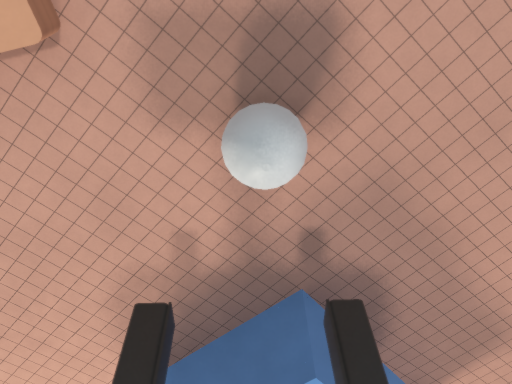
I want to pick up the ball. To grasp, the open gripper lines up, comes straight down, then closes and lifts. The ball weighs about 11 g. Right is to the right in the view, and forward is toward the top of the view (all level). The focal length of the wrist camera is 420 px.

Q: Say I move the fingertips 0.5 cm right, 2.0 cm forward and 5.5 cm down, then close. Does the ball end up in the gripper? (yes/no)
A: yes

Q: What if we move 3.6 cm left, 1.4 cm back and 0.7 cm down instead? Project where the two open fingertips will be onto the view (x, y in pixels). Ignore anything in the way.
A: [69, 329] and [207, 327]

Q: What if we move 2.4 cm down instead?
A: [183, 258] and [313, 256]

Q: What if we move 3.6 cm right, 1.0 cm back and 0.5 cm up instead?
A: [294, 346] and [442, 343]
